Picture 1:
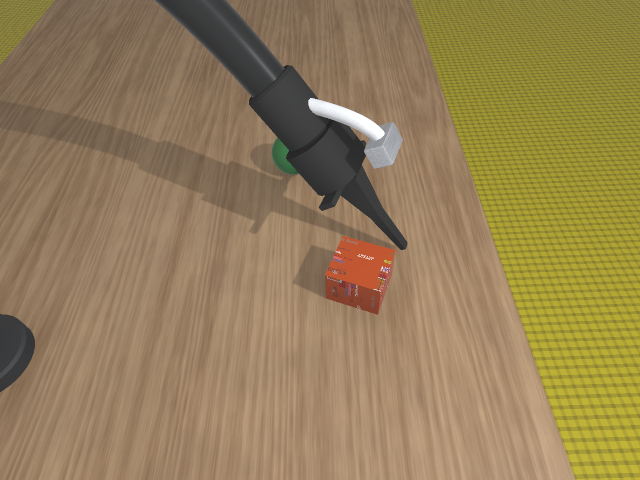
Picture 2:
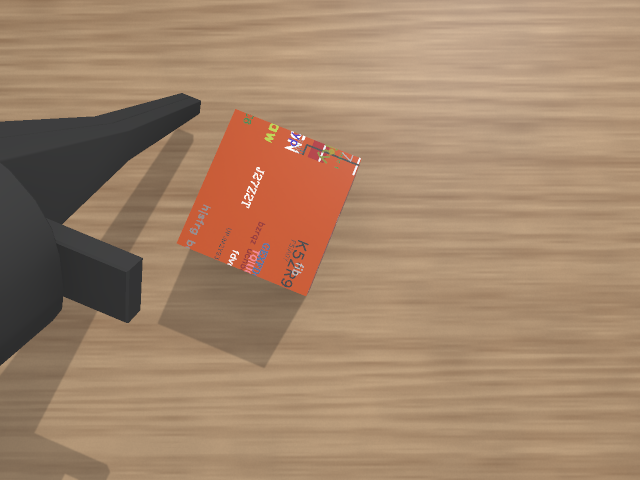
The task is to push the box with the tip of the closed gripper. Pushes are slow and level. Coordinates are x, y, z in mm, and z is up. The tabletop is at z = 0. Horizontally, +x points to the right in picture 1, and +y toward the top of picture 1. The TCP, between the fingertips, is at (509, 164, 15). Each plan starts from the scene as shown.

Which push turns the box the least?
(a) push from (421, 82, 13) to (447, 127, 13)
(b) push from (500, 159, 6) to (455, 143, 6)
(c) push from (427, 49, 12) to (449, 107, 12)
(c)

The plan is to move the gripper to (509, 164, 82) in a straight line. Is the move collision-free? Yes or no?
Yes

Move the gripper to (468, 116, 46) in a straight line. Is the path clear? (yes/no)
no
